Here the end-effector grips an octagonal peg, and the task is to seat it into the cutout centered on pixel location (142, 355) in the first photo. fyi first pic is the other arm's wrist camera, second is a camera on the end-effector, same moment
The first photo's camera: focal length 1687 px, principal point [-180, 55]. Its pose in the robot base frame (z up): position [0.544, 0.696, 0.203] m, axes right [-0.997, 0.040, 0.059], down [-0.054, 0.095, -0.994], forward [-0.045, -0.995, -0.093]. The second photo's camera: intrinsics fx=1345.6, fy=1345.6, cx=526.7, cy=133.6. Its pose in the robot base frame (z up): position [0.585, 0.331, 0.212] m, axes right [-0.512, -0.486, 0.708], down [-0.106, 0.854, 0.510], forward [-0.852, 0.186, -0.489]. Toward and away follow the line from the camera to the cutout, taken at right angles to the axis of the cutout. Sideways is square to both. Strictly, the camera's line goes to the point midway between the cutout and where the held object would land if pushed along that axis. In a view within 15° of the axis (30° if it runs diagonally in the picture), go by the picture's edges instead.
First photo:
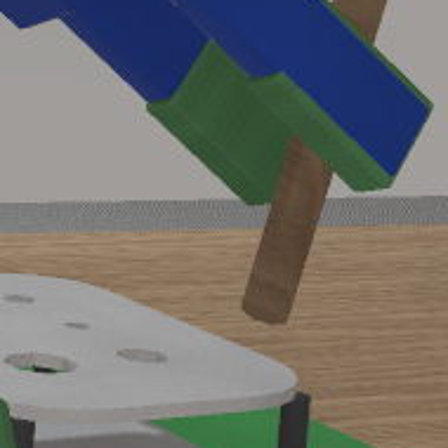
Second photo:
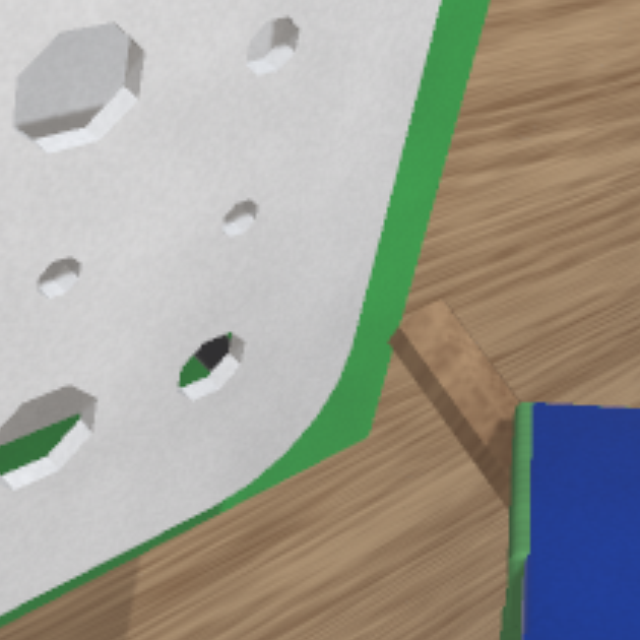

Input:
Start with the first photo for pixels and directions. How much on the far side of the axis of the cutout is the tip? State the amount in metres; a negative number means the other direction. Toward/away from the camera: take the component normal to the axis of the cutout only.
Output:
0.0169
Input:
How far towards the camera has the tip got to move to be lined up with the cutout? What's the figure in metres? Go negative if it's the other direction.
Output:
0.0169
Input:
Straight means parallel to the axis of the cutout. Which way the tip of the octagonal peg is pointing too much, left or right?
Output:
It points too much to the left.
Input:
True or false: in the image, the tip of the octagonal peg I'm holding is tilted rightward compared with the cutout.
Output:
False
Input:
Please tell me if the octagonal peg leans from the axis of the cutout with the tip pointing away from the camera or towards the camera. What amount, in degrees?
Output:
Away, 13.8°
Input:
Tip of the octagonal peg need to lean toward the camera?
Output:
Yes
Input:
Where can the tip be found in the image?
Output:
[264, 312]
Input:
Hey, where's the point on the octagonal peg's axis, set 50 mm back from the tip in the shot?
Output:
[339, 66]
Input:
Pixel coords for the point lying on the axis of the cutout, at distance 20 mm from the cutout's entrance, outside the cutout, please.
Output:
[150, 246]
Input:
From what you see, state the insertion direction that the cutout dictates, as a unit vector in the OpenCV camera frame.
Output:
[-0.06, 0.99, 0.09]
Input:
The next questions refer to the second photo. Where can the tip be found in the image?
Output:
[418, 323]
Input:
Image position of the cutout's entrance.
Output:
[211, 366]
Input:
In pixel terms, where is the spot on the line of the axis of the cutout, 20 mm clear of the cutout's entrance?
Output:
[321, 476]
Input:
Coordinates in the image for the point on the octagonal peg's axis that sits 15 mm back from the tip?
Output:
[487, 417]
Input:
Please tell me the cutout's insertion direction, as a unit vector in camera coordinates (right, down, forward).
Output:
[-0.71, -0.51, 0.49]
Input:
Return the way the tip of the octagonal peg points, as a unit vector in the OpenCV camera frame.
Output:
[-0.60, -0.73, 0.33]
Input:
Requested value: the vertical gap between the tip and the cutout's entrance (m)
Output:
0.0067 m
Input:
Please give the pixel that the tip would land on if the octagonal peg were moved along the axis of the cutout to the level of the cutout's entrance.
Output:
[383, 293]
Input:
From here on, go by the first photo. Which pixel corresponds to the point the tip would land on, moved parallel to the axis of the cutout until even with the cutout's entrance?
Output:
[261, 346]
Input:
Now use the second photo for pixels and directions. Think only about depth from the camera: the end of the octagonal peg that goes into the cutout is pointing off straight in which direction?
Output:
Toward the camera
